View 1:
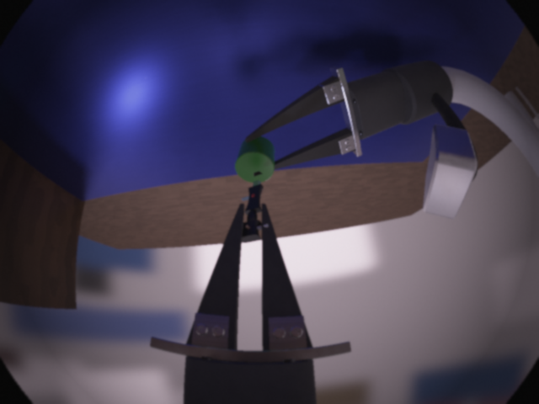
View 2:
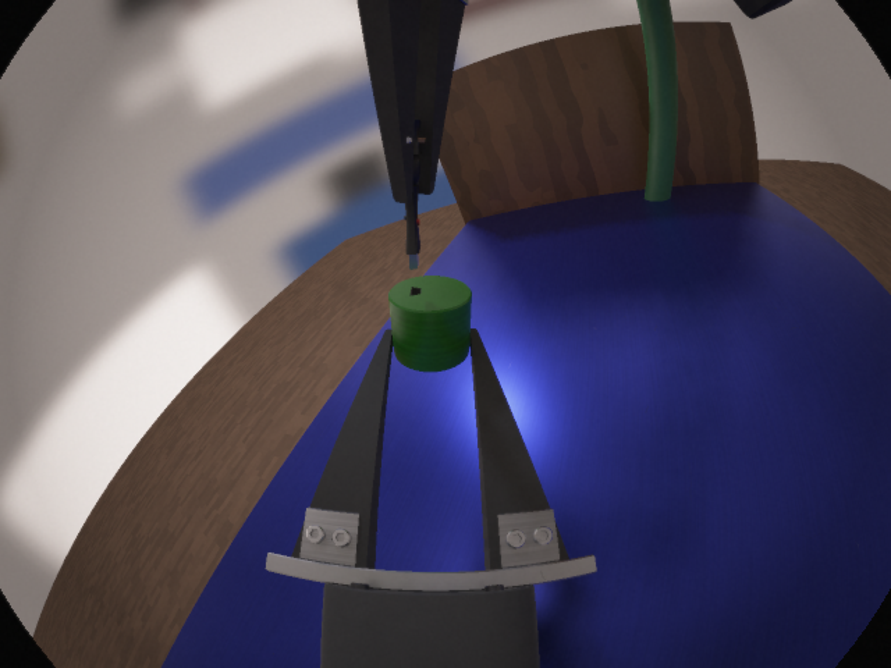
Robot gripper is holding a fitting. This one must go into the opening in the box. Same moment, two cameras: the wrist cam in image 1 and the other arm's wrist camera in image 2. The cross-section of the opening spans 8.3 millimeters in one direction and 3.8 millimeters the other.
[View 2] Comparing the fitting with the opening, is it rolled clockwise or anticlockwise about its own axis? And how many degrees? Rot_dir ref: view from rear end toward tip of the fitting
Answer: Can't tell exactly from this view: probably between 5 degrees clockwise and 27 degrees anticlockwise. I'd look again from closer, or from another side.
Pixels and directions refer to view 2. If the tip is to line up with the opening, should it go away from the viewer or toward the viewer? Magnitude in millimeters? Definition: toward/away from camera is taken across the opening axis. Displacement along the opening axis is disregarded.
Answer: 0.2 mm away
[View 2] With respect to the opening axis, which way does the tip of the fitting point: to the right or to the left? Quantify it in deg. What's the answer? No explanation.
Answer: 0 degrees
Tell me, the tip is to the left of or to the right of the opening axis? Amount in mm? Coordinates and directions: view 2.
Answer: 0.2 mm left
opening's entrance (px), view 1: (257, 173)
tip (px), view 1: (256, 181)
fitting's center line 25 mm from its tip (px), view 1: (253, 203)
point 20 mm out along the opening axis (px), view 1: (255, 189)
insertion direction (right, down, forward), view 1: [0.04, -0.74, 0.67]
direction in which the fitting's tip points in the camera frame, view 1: [0.04, -0.74, 0.67]
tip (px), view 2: (414, 266)
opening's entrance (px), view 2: (415, 291)
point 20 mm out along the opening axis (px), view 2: (413, 244)
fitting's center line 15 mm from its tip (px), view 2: (412, 230)
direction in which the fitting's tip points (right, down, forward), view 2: [0.00, 0.84, 0.55]
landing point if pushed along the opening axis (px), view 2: (415, 291)
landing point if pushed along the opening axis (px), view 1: (257, 173)
